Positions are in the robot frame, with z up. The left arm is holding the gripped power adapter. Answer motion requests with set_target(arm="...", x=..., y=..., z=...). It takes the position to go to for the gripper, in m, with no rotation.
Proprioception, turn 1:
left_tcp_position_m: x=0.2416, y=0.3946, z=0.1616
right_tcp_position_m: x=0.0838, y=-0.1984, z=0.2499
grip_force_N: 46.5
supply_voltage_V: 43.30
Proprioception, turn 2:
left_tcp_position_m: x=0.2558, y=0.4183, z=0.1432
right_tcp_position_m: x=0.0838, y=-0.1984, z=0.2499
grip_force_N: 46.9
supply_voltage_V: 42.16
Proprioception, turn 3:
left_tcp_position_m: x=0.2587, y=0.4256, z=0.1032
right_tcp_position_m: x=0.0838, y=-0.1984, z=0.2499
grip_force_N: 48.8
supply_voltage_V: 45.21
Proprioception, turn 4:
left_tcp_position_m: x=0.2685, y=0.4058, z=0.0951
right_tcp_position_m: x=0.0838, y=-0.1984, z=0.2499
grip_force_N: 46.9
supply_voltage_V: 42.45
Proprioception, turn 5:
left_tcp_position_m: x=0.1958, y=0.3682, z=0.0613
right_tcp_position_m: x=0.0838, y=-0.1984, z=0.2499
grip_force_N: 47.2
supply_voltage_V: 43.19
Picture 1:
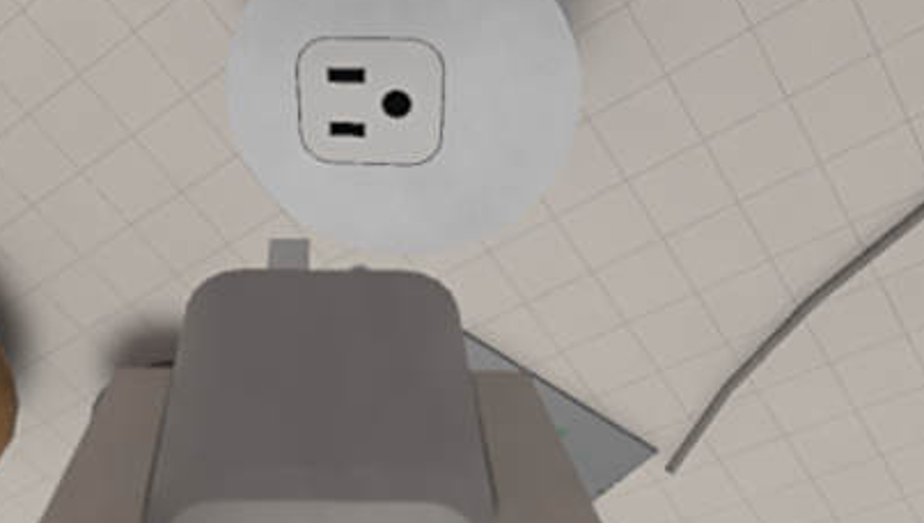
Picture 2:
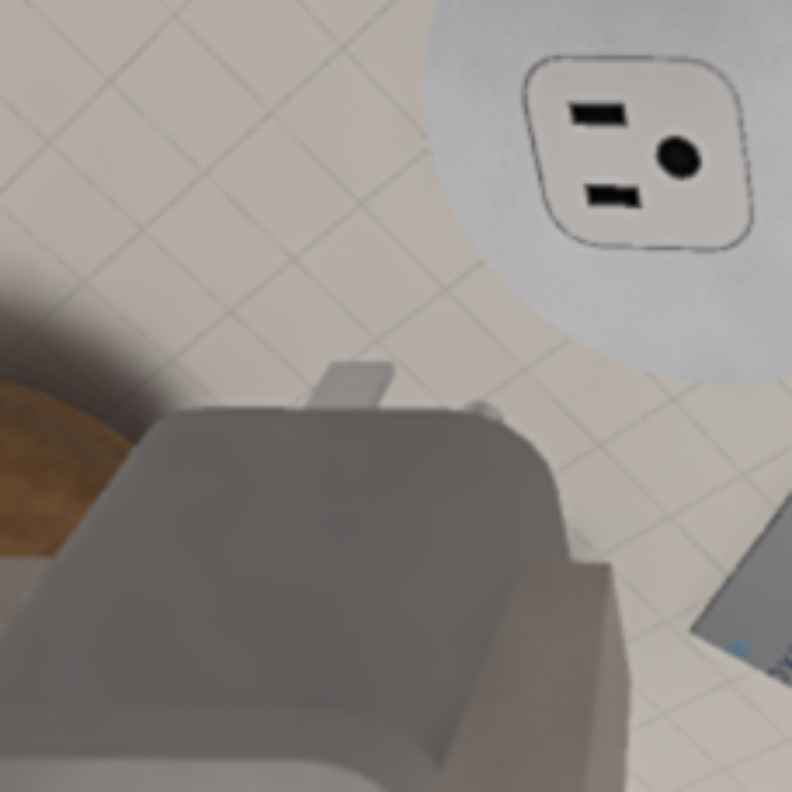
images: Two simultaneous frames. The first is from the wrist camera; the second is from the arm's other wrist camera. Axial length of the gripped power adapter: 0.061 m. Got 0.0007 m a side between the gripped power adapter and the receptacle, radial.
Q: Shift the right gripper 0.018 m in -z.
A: set_target(arm="right", x=0.0838, y=-0.1984, z=0.2319)
